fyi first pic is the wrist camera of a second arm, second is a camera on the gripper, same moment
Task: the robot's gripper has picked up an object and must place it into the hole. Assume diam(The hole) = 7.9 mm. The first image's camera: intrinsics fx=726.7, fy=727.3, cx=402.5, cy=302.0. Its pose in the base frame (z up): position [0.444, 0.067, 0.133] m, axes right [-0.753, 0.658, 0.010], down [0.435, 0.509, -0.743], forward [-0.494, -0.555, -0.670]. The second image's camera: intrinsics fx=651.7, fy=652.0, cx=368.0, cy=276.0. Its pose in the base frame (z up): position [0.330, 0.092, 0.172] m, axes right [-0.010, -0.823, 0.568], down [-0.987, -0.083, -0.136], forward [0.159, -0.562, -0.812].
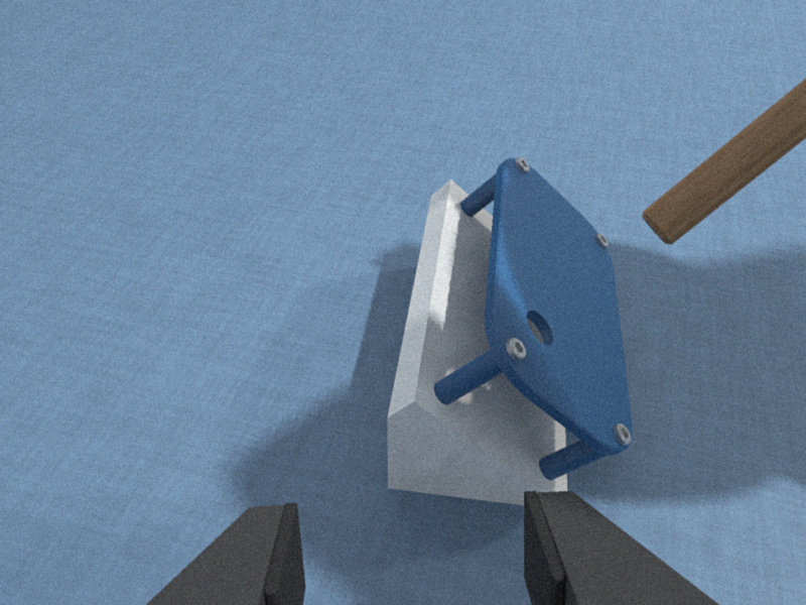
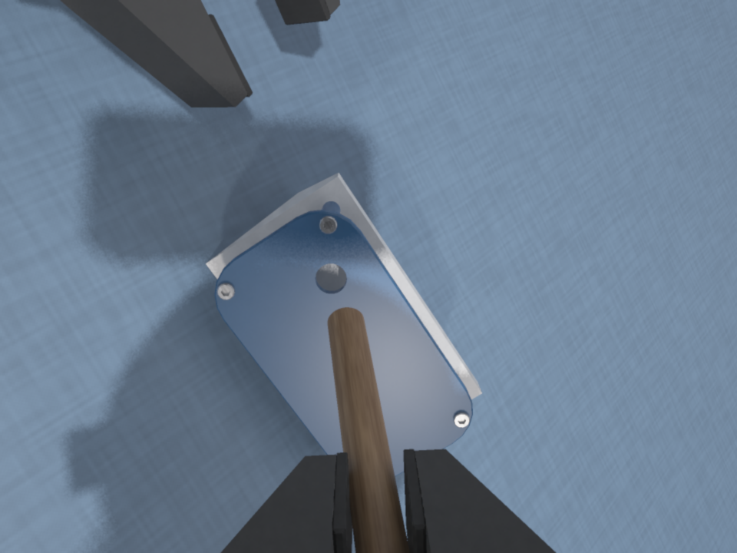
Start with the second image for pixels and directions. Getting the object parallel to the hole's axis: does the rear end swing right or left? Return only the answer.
left
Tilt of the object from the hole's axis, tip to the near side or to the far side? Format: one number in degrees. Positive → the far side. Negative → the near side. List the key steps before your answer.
Tip at [345, 319]
50 mm back along its center line: [379, 536]
If it were straight, that would be at [339, 449]
The difference has a component of 96.5 px to the far side
At about 6.16 px/mm, that's 96.5 / 6.16 = 15.7 mm
Its rear end leans asin(15.7 / 50) = 18° that way, so its tip points to the near side
Answer: -18
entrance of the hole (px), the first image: [539, 327]
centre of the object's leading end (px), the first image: [654, 230]
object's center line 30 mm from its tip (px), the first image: [802, 110]
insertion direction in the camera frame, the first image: [-0.66, 0.49, 0.56]
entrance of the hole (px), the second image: [331, 278]
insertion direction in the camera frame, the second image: [-0.02, -0.29, 0.96]
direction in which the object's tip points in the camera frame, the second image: [-0.13, -0.58, 0.80]
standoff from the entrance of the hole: 28.8 mm
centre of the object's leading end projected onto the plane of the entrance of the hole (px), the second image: [347, 279]
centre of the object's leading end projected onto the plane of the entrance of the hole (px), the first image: [528, 310]
